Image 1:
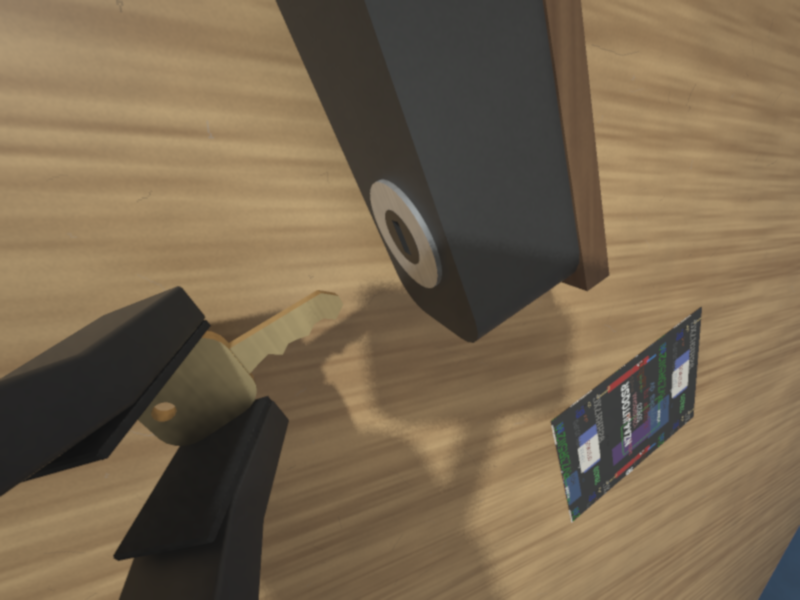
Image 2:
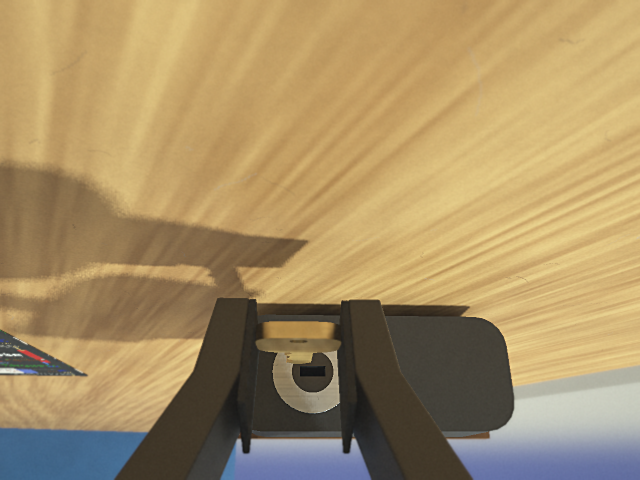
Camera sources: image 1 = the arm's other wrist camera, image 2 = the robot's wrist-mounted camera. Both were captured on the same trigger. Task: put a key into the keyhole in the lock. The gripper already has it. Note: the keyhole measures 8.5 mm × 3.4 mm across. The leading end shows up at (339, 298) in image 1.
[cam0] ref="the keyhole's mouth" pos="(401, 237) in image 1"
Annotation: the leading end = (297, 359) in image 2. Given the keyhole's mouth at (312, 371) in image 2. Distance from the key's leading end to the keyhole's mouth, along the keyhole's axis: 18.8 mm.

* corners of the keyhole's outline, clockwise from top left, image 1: (391, 219), (398, 221), (411, 255), (405, 252)
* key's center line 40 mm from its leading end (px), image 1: (160, 409)
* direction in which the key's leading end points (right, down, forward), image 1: [0.81, -0.52, 0.26]
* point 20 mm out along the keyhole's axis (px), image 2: (314, 359)
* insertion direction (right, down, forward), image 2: [-0.05, 0.41, 0.91]
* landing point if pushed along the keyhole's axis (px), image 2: (297, 370)
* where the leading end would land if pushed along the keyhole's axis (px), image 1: (409, 256)
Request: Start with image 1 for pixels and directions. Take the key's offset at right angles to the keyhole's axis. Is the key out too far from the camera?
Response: Yes
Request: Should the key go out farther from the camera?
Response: No
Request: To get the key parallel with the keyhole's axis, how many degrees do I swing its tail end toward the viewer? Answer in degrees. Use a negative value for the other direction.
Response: -3
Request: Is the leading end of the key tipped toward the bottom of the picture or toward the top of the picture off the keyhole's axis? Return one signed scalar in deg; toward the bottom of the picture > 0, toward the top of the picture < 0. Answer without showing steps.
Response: -1
